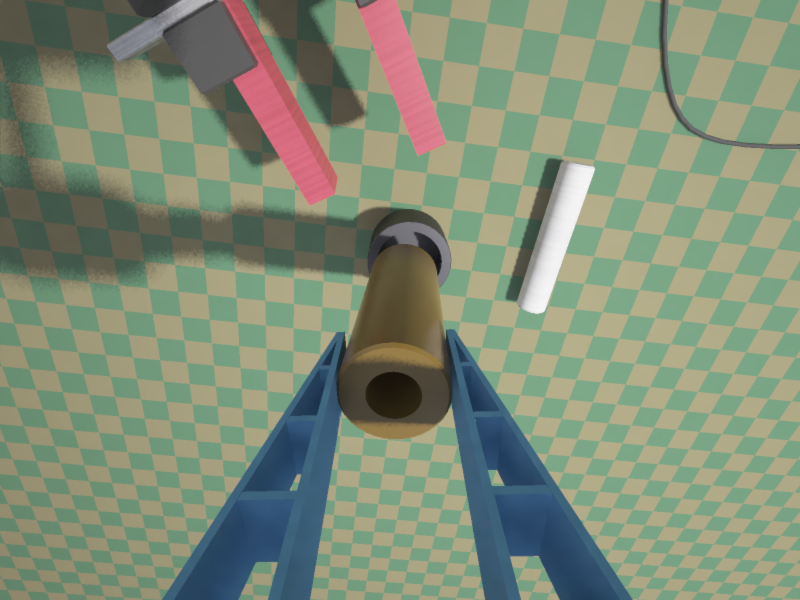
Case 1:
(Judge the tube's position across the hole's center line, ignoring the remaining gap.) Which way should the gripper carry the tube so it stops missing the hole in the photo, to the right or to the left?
It should carry it to the right.

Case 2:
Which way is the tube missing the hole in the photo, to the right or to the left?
It's missing it to the left.

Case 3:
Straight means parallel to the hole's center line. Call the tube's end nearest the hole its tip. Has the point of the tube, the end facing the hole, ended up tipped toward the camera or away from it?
Away from it

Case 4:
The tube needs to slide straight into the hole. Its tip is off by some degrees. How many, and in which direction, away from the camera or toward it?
3 degrees, away from the camera.

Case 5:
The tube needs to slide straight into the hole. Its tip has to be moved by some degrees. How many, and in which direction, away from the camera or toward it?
3 degrees, toward the camera.

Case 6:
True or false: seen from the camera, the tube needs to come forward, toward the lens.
True

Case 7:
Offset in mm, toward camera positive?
-3 mm

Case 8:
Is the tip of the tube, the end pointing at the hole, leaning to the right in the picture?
Yes

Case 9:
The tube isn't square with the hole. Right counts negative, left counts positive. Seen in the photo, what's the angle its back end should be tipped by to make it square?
-2°
